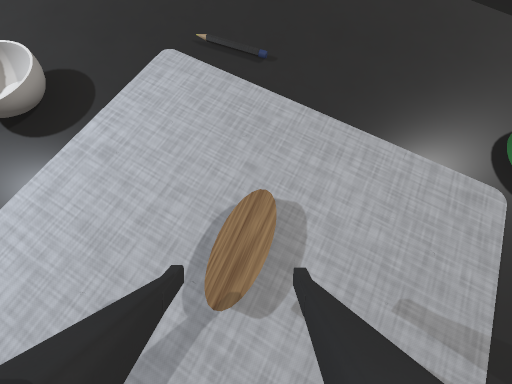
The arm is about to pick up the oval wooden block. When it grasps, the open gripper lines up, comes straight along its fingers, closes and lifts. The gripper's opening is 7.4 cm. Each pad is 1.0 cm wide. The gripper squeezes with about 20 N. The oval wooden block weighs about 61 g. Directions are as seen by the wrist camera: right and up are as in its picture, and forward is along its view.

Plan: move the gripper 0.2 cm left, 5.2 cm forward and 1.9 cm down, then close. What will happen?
It's held firmly, and lifts cleanly.
